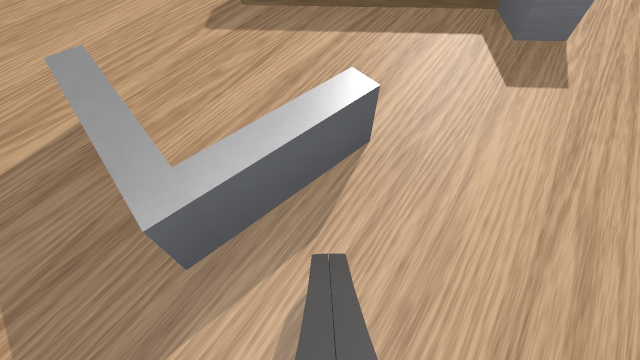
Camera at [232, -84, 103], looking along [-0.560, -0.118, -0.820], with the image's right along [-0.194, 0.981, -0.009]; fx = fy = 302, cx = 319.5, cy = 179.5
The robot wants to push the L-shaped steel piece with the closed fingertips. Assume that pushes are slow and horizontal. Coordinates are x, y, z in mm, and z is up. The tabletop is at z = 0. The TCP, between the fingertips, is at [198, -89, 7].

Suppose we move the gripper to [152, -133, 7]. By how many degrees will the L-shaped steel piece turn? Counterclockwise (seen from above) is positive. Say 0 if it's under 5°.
17

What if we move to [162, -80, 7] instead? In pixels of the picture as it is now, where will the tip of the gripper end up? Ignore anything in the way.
[369, 176]
